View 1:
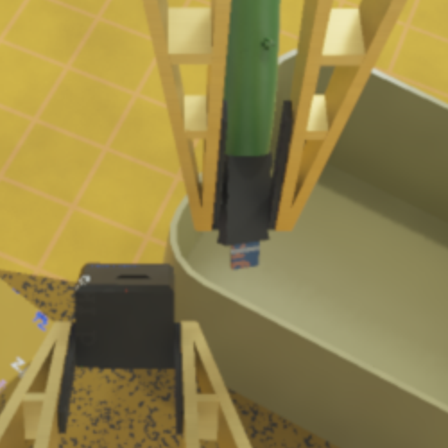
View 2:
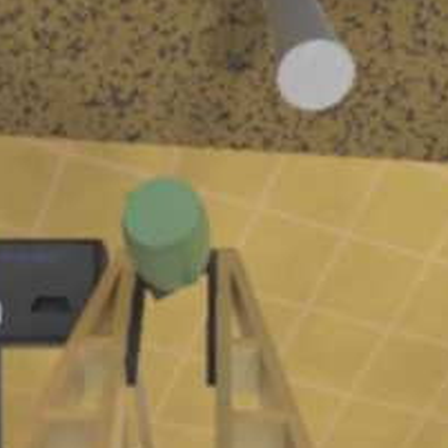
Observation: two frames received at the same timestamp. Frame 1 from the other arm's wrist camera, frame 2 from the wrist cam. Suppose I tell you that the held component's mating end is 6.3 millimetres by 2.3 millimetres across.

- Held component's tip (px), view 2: [179, 281]
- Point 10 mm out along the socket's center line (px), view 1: [133, 224]

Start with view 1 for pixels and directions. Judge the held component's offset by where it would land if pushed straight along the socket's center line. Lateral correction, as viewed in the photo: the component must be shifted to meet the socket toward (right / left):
Left

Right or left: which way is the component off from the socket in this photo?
It's off to the right.
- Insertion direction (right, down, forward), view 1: [0.00, 0.95, 0.32]
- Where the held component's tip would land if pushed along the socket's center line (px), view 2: [180, 282]

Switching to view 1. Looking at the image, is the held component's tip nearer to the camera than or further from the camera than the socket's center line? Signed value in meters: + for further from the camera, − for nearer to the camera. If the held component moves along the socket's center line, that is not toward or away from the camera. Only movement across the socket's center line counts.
0.004

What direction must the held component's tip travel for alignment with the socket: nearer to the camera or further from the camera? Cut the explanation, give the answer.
Nearer
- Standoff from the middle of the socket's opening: 0.001 m
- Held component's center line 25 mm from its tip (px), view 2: [174, 259]

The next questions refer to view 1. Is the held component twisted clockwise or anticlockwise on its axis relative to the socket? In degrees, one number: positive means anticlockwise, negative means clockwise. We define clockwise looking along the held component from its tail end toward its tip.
31
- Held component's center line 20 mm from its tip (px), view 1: [245, 161]
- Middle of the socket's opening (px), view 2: [51, 304]
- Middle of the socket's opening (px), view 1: [133, 276]
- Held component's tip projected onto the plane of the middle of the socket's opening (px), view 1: [242, 272]
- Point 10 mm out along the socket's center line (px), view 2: [42, 297]
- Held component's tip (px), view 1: [242, 266]
